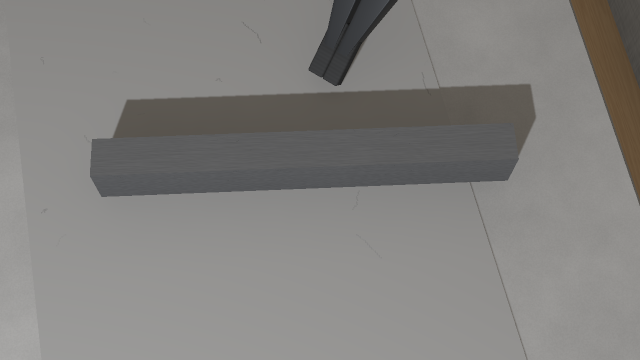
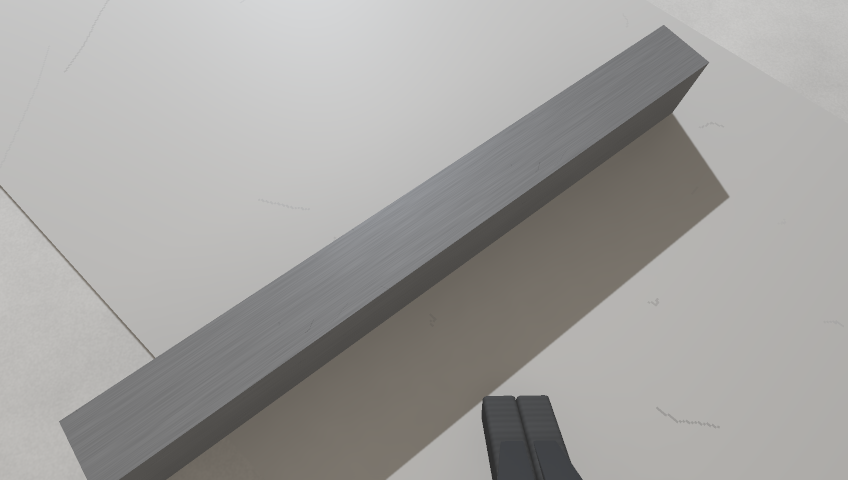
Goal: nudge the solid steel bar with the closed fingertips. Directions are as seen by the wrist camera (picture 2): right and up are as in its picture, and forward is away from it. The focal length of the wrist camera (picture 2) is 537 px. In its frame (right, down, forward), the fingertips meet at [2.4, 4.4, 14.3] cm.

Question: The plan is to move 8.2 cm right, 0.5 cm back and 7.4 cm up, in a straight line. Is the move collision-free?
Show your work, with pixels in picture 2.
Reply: Path of the gripper's tip: [514, 406] to [838, 122]
Height above the table: 0.4 cm to 4.1 cm
Nothing is in the way.
Answer: Yes.

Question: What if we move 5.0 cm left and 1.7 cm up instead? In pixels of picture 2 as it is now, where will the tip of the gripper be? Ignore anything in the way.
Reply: [326, 342]

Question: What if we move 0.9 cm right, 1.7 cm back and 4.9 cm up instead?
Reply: [563, 218]

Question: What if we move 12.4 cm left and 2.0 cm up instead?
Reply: [48, 331]
